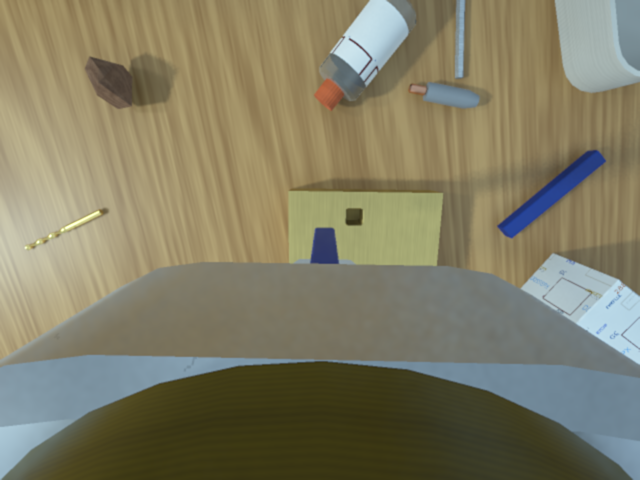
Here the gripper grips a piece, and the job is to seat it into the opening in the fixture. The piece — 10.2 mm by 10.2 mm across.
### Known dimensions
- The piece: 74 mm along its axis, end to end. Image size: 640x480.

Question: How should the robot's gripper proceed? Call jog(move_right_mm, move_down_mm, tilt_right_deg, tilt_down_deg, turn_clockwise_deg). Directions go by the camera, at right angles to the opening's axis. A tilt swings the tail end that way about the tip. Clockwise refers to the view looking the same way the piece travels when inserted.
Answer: jog(18.5, -3.2, 0, -1, 0)
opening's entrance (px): (354, 217)
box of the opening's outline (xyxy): [345, 208, 363, 225]
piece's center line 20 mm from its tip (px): (324, 247)
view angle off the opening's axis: 10.0°
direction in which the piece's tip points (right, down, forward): [0.01, -0.23, 0.97]
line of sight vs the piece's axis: 13.1°

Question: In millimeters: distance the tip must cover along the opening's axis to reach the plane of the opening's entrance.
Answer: Can't tell exactly when looking along the axis: about 31 to 54 mm. A look from the side would settle it.
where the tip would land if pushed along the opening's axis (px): (324, 221)
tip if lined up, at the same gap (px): (361, 231)
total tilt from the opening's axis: 0.9°
